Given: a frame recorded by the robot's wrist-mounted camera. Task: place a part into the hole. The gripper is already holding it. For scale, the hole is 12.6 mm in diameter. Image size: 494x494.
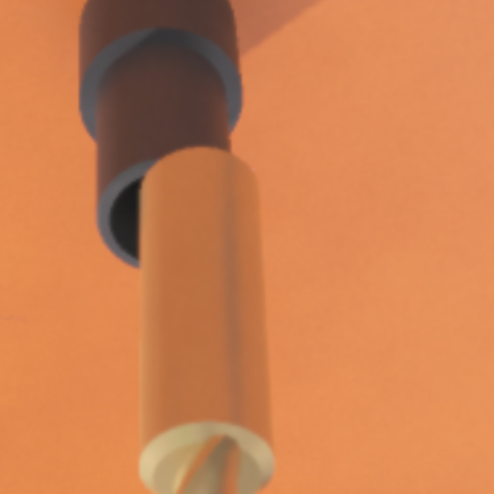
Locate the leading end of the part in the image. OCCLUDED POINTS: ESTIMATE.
[199, 186]
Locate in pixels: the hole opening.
[166, 219]
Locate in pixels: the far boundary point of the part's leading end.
[201, 222]
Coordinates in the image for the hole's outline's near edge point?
[163, 171]
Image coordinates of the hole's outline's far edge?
[170, 265]
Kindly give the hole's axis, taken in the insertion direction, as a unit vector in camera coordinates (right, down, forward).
[-0.02, -0.72, 0.69]
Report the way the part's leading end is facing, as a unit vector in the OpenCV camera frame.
[0.01, -0.78, 0.62]
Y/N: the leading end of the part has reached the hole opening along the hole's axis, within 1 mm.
No
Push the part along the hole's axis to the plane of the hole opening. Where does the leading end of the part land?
[198, 163]
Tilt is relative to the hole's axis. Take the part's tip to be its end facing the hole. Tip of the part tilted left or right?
Right
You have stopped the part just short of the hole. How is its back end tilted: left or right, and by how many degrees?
Left, 2°
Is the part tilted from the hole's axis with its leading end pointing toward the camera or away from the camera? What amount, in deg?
Toward, 5 deg
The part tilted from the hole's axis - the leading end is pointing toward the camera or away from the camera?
Toward
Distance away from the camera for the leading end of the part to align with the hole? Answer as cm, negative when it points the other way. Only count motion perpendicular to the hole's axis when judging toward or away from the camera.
0.70
